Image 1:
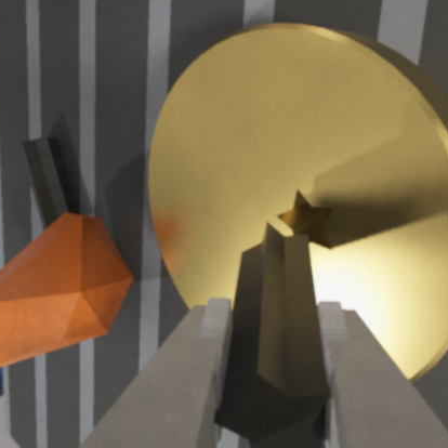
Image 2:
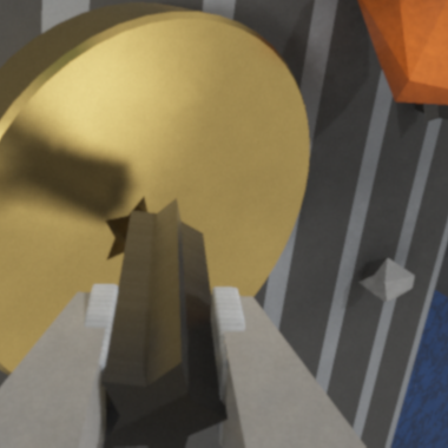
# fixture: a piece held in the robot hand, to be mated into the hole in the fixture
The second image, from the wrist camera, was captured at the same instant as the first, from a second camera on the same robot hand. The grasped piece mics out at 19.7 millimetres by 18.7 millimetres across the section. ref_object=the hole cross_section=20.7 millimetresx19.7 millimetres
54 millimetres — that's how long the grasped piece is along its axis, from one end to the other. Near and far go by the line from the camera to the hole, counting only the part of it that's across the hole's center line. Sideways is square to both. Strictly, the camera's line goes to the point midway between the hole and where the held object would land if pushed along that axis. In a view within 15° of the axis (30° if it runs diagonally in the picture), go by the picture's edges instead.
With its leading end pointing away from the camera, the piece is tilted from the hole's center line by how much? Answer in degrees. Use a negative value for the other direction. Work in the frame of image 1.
24
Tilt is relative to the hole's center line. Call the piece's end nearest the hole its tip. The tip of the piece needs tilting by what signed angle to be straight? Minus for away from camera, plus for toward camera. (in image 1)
+24°
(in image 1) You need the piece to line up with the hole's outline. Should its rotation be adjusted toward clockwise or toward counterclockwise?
It should be adjusted toward counterclockwise.
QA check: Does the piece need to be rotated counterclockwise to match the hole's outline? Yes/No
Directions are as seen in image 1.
Yes
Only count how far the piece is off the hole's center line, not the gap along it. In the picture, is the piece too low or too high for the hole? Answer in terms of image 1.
It's too low in the picture.
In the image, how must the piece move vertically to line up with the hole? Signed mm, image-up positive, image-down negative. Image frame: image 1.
+2.9 mm
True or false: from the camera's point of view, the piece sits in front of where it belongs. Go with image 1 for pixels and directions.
False
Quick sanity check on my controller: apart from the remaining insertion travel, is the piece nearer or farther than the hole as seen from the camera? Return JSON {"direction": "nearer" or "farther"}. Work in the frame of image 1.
{"direction": "farther"}
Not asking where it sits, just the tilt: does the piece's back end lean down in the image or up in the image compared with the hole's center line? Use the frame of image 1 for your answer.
Down
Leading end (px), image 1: (277, 253)
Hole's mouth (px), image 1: (306, 223)
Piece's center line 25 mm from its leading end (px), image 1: (277, 310)
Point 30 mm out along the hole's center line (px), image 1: (245, 260)
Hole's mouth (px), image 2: (133, 231)
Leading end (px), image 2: (163, 232)
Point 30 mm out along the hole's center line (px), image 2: (196, 296)
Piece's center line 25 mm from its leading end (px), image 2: (161, 293)
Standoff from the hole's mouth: 11.8 mm
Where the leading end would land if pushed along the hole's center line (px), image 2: (140, 211)
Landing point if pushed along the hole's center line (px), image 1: (299, 239)
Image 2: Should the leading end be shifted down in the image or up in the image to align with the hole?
Down
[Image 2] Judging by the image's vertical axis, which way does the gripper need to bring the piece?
Down
